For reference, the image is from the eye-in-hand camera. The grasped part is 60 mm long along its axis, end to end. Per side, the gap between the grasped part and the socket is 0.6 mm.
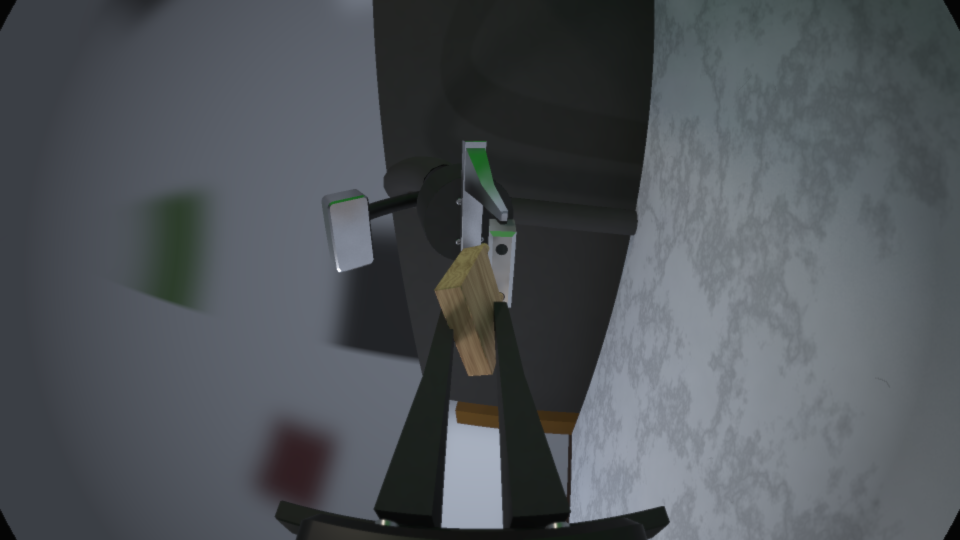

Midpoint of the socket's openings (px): (500, 274)
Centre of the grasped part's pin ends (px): (492, 272)
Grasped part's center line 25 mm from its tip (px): (482, 294)
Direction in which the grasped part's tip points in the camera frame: [0.22, -0.43, 0.88]
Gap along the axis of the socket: 3.5 mm
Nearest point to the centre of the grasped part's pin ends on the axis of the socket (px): (500, 276)
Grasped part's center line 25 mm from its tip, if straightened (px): (491, 295)
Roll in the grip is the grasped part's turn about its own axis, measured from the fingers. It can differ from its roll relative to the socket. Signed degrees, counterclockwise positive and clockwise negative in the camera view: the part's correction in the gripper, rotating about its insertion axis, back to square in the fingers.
-18°
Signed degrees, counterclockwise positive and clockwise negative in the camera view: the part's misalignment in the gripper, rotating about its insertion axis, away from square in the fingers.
18°
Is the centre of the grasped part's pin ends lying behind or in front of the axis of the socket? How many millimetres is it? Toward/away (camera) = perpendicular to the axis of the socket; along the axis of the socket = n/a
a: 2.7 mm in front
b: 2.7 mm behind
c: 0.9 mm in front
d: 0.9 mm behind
a
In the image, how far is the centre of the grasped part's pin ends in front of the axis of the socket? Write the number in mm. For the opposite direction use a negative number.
2.7
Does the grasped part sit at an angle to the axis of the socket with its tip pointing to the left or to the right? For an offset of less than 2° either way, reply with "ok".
Right
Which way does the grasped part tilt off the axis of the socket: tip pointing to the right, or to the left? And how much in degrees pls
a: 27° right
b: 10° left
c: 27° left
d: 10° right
d
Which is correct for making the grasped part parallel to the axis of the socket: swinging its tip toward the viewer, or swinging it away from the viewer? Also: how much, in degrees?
Toward, 1°
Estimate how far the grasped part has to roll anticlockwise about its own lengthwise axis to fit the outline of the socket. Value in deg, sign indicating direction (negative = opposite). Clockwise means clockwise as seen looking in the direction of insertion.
-18
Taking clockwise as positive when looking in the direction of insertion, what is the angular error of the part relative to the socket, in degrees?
-18°
